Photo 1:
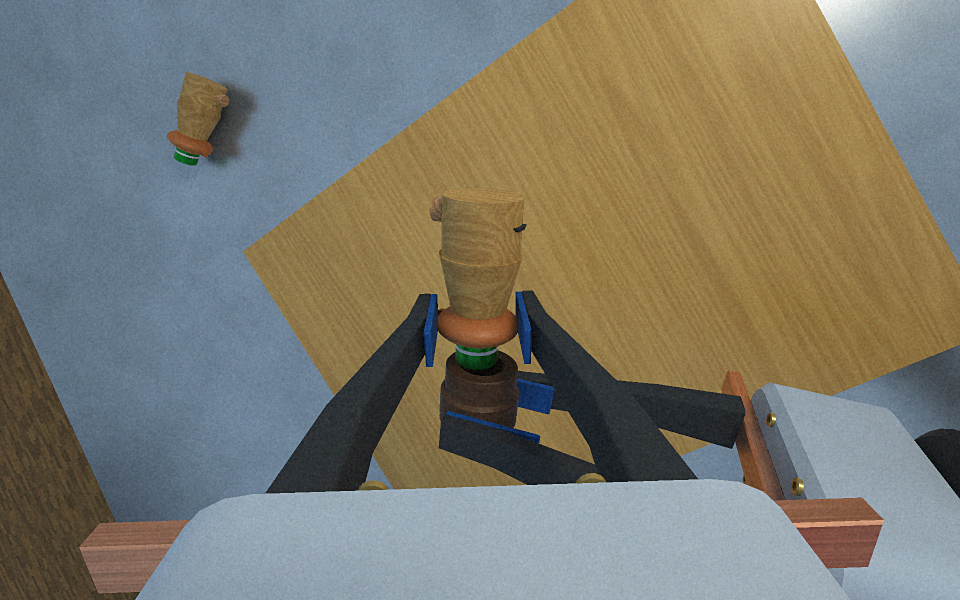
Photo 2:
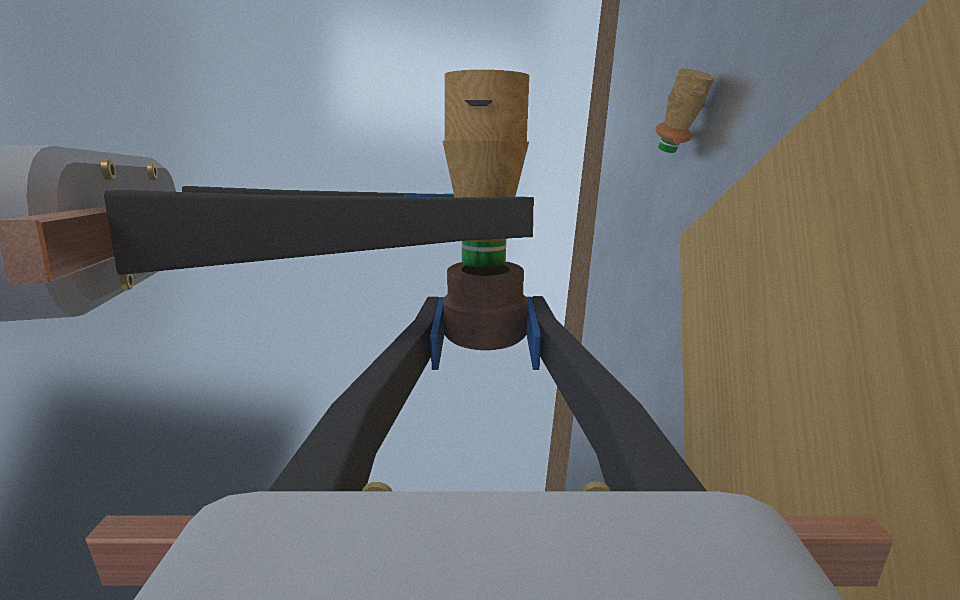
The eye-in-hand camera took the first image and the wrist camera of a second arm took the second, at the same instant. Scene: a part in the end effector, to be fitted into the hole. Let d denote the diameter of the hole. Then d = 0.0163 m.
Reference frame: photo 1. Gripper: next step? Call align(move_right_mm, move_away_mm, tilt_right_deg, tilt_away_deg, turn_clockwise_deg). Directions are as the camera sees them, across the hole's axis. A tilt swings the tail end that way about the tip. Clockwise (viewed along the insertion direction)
align(2.2, 0.1, 2, -1, 0)
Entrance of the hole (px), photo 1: (482, 364)
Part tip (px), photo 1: (476, 359)
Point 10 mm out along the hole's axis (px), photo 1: (484, 339)
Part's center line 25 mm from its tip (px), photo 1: (479, 294)
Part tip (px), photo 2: (483, 262)
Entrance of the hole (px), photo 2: (485, 269)
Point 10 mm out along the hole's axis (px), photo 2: (485, 239)
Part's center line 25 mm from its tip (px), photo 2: (484, 187)
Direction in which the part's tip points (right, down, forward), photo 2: [-0.02, 0.96, 0.30]
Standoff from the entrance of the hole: 2 mm
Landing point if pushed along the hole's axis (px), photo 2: (483, 267)
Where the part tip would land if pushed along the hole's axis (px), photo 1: (475, 363)
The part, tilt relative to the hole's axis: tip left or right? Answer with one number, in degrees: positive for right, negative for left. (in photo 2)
-1
